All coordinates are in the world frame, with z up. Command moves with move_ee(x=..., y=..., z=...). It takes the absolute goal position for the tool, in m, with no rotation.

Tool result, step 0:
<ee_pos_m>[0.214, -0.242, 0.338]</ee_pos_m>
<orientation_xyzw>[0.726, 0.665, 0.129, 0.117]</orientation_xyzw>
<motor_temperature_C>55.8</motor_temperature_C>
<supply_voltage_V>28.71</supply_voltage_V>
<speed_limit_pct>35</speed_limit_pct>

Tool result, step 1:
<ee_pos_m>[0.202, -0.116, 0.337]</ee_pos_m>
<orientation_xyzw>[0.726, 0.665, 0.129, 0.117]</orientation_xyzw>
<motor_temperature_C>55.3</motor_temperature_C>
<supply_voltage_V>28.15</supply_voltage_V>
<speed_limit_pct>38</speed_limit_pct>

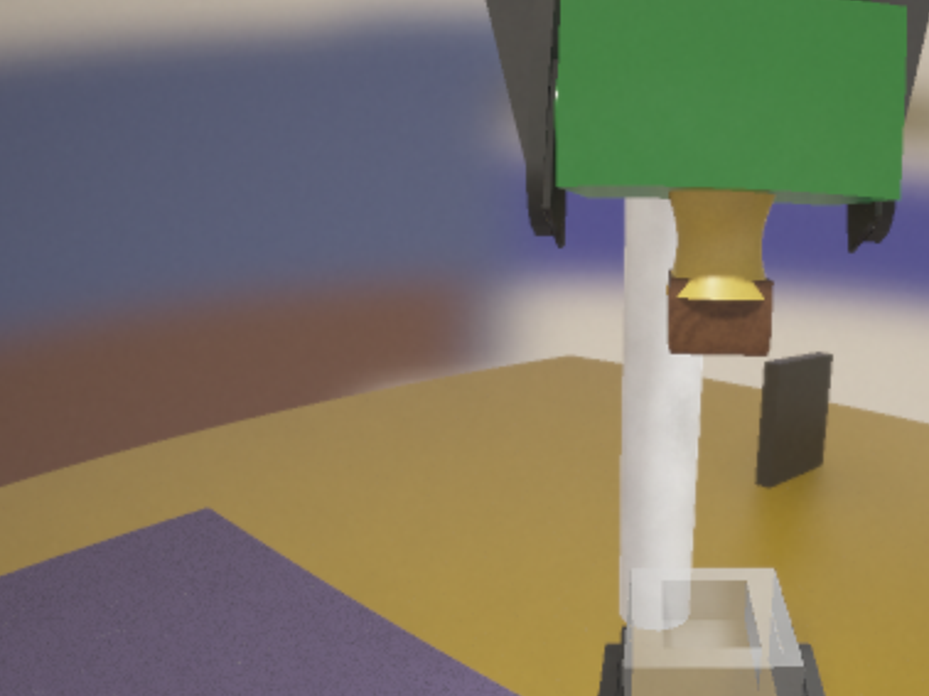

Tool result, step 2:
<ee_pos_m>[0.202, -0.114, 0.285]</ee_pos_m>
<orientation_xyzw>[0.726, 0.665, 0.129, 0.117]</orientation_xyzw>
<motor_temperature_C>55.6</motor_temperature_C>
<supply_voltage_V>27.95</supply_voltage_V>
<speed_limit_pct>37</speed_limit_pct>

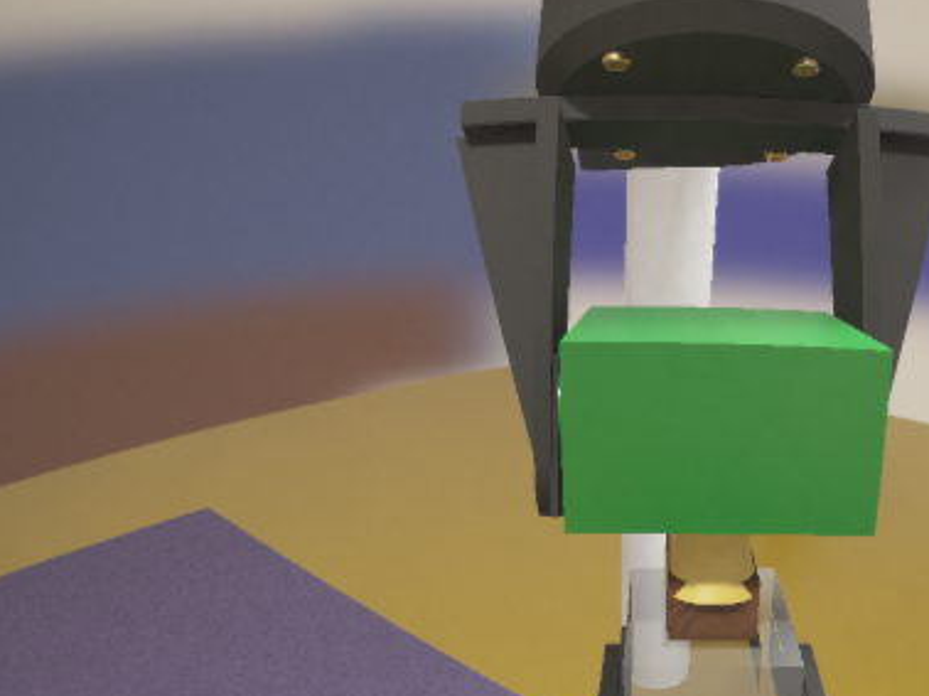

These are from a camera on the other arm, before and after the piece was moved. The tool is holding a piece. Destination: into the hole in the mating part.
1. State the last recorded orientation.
[0.726, 0.665, 0.129, 0.117]
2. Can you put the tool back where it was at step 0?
move_ee(x=0.214, y=-0.242, z=0.338)
